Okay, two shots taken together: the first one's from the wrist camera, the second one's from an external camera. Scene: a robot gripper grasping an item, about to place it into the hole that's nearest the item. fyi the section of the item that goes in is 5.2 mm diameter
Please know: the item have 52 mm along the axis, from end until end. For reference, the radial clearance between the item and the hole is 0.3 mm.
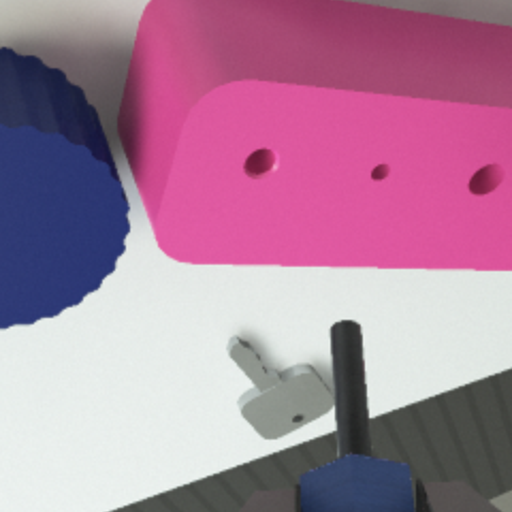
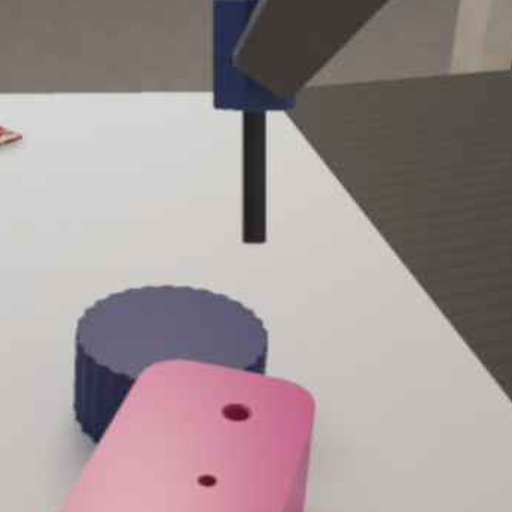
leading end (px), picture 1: (345, 329)
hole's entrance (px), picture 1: (261, 163)
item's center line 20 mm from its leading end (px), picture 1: (353, 435)
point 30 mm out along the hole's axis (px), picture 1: (315, 276)
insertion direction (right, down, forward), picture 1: [-0.31, -0.78, 0.54]
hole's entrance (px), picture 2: (236, 412)
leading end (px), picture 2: (254, 242)
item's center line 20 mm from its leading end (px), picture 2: (254, 148)
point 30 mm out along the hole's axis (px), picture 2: (247, 294)
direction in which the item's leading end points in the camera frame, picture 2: [0.00, 1.00, 0.08]
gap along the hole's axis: 42.9 mm
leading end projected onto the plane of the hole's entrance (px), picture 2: (238, 414)
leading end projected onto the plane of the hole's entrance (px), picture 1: (265, 161)
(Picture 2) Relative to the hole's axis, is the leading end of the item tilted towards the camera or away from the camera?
towards
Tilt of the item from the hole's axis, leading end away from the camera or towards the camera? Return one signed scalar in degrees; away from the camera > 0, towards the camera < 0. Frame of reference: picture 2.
-16
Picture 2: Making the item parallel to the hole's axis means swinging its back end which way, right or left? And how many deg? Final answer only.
5° right
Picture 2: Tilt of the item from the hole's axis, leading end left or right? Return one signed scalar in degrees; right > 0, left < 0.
5
